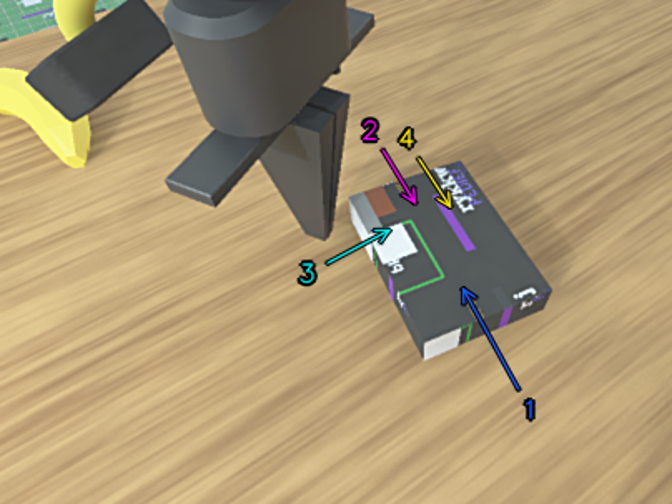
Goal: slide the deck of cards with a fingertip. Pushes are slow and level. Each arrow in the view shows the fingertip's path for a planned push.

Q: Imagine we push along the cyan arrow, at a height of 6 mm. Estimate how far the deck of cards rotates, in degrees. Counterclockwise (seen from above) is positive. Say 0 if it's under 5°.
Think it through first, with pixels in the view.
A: The push goes from [327, 263] to [389, 230].
In the view, it goes mostly right.
The center of mass is at [443, 251].
The push's line passes above the center of mass.
Pushing right, above the center of mass, turns it clockwise.
Answer: -19
